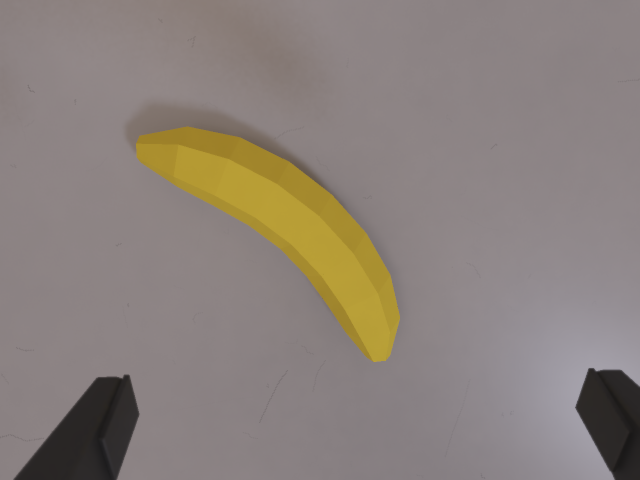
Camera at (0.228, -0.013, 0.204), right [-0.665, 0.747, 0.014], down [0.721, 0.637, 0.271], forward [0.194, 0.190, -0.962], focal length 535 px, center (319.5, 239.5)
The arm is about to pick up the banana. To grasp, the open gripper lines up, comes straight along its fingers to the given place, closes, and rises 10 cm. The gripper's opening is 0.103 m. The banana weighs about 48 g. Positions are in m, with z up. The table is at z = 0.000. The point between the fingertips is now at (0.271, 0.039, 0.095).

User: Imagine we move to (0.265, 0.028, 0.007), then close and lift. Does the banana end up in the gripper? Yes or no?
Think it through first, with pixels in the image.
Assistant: Open fingertips: (194, 239) and (462, 236)
Their height above the table: 0.007 m
Way in: clear.
The fingers overlap it by 0.020 m from their tips.
Width at the pads: 0.045 m
Once gripped, the pads press on it about 5° from head-on.
Weight: about 48 g
Center of mass: (296, 231)
The pads can hold that.
Answer: Yes

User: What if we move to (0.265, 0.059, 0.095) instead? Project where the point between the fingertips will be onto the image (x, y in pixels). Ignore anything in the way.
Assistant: (434, 422)

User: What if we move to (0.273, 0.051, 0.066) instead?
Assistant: (375, 366)
